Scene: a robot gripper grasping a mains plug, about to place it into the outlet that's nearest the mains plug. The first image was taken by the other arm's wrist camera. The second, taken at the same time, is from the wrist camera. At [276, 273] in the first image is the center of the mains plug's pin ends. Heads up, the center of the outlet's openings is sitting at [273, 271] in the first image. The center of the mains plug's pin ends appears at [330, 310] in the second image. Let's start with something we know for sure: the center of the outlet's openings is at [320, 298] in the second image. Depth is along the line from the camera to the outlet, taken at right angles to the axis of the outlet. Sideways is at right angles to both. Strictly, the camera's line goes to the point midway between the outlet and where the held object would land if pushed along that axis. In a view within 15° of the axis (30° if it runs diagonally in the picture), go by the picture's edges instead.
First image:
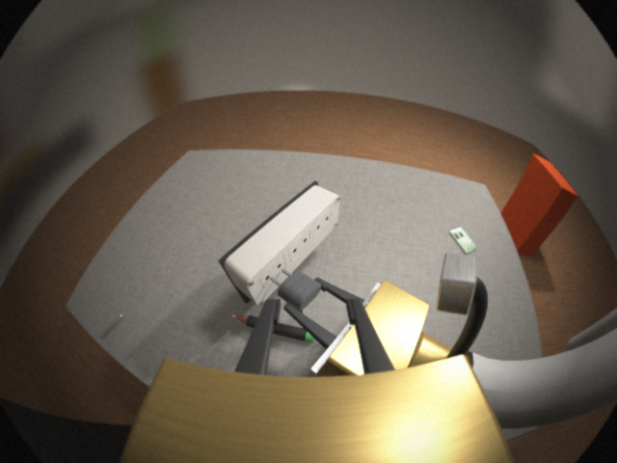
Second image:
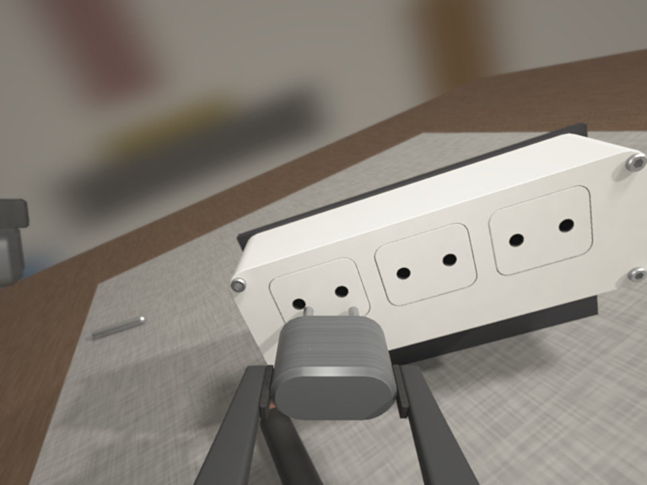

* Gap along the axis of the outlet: 1.3 mm
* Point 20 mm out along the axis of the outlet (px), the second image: [319, 327]
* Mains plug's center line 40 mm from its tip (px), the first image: [304, 293]
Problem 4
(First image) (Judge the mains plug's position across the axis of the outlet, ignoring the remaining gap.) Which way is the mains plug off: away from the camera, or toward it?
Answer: away
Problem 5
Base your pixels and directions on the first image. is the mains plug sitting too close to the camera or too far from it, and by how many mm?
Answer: too far from the camera, 6.9 mm
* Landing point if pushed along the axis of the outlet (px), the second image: [330, 308]
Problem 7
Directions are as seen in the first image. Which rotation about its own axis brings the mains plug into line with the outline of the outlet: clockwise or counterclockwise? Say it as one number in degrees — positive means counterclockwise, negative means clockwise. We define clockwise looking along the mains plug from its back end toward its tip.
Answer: 19
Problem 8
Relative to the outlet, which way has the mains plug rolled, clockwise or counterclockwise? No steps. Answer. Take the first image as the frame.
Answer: Clockwise
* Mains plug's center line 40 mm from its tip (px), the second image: [333, 379]
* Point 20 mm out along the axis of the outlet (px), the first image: [287, 281]
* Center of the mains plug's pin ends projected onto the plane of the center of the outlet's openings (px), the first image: [275, 273]
